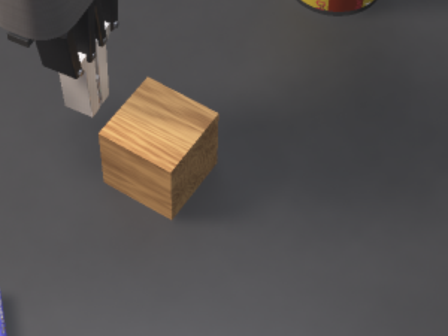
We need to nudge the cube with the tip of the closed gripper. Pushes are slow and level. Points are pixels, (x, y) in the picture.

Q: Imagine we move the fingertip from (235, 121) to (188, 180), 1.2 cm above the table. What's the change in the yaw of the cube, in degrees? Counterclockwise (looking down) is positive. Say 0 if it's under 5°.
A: -51
